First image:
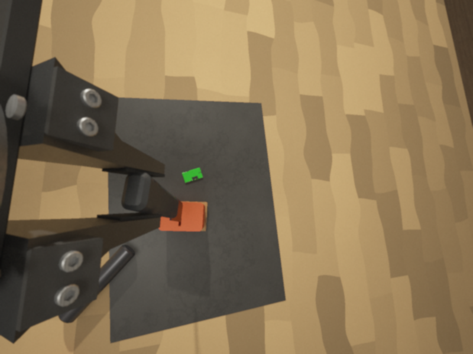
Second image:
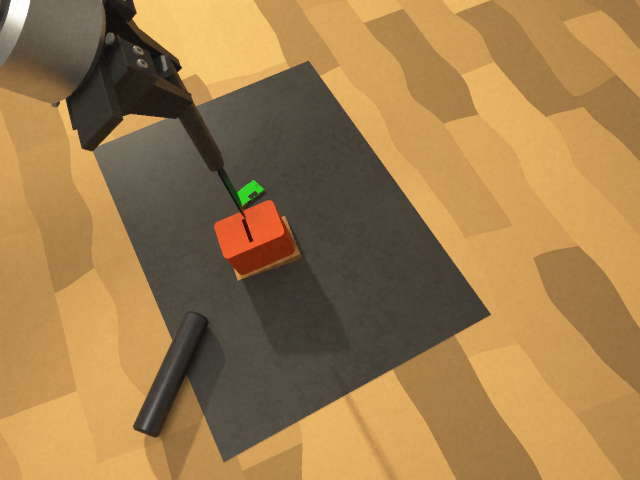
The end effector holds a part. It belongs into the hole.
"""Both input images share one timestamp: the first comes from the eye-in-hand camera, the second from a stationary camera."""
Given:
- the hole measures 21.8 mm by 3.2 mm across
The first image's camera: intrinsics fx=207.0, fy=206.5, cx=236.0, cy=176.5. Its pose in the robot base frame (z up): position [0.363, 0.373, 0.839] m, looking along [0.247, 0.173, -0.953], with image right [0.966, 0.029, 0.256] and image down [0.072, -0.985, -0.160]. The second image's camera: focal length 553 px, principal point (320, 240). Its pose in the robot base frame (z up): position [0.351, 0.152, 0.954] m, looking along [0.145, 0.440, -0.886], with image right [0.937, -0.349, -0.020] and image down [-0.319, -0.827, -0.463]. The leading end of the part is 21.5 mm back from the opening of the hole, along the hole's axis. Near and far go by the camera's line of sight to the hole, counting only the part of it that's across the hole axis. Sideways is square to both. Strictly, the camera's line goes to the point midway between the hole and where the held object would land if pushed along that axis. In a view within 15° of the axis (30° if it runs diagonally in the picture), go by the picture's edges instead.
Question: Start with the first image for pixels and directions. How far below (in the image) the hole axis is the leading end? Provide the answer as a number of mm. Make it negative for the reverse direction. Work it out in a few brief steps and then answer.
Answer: Leading end at (181, 212), hole at (180, 217)
Gap along the axis ≈ 21.5 mm
Pushed straight in, it lands at (184, 212)
Its miss has a component of 4.3 px toward the top of the picture
Scale that way ≈ 0.85 px/mm
Offset = 4.3 / 0.85 = 5.1 mm
So: -5.1
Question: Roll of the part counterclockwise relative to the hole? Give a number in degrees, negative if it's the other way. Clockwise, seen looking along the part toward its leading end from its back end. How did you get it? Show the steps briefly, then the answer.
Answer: Across its leading end, its midline runs from (180, 220) to (182, 205)
Matched to the hole, that would run from (181, 220) to (182, 205)
So it's rolled about 2° clockwise
So: -2
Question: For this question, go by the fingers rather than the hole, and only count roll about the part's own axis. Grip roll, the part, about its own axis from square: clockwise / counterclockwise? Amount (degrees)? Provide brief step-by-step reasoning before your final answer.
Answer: Across its leading end, its midline runs from (180, 220) to (182, 205)
Square in the fingers, that would run from (181, 220) to (182, 205)
So it's rolled about 2° clockwise
So: Clockwise, 2 degrees
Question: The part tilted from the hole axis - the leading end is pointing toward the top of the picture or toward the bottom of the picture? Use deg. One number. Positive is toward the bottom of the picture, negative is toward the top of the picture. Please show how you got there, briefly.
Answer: Leading end at (181, 212)
50 mm back along its center line: (173, 209)
If it were straight, that would be at (171, 212)
The difference has a component of 3.8 px toward the top of the picture
At about 1.18 px/mm, that's 3.8 / 1.18 = 3.2 mm
Its back end leans asin(3.2 / 50) = 4° that way, so its leading end points toward the bottom of the picture
So: 4
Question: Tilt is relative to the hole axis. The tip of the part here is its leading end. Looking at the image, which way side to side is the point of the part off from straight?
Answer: Left
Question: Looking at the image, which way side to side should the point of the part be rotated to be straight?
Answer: Right
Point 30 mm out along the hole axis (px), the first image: (175, 217)
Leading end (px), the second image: (242, 209)
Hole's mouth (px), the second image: (247, 230)
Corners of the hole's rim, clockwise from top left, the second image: (241, 219), (245, 218), (253, 241), (249, 242)
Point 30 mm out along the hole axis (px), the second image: (235, 213)
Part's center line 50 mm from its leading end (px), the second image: (221, 171)
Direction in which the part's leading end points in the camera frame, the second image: [0.17, 0.47, 0.87]
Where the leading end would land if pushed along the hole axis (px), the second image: (251, 222)
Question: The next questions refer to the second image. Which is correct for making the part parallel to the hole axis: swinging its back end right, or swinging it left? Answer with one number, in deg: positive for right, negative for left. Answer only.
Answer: -3
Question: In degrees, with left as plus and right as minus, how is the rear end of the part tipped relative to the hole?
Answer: -3°
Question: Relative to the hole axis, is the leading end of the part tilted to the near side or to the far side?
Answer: Near side
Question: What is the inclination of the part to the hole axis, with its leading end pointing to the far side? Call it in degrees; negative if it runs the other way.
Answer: -3
